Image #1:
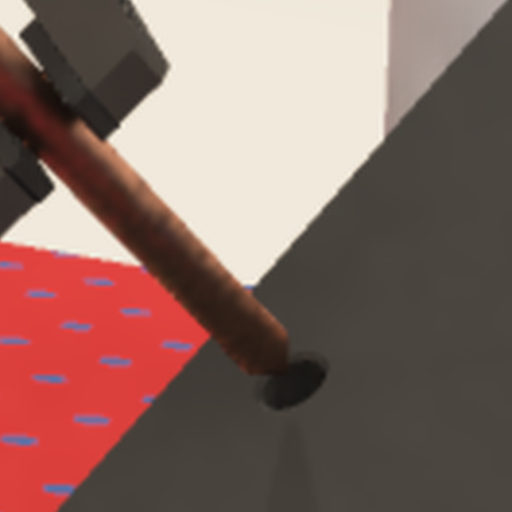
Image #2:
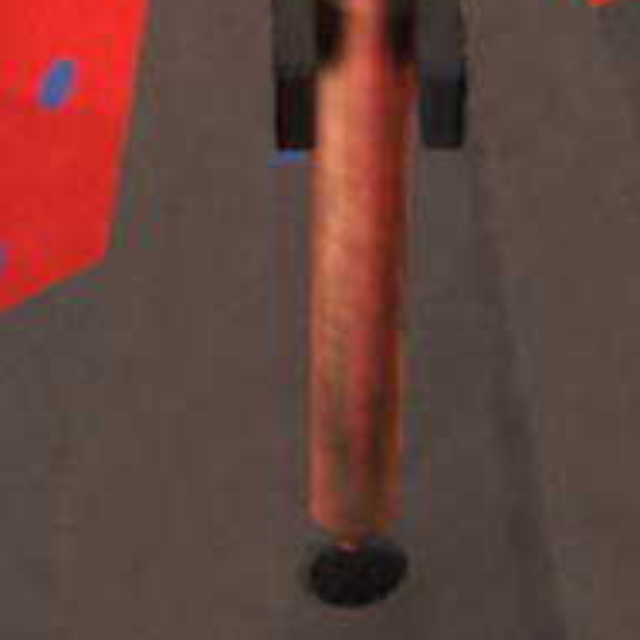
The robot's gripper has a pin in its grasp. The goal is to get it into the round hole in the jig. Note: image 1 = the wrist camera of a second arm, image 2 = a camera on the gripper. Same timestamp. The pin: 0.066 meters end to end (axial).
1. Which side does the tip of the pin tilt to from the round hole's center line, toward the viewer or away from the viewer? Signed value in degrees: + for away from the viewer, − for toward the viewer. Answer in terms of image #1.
1
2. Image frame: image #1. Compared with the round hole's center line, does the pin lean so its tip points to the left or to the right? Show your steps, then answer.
Tip at [283, 370]
30 mm back along its center line: [88, 165]
If it were straight, that would be at [155, 112]
The difference has a component of 83.7 px to the left
At about 12.09 px/mm, that's 83.7 / 12.09 = 6.9 mm
Its tail end leans asin(6.9 / 30) = 13° that way, so its tip points to the right
Answer: Right
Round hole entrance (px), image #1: [291, 380]
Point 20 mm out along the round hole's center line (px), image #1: [208, 214]
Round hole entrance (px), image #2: [355, 563]
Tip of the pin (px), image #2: [354, 543]
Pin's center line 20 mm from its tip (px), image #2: [358, 278]
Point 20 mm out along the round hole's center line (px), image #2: [276, 310]
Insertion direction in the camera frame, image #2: [0.29, 0.78, 0.55]
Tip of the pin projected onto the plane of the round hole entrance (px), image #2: [360, 561]
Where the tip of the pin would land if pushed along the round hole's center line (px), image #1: [289, 382]
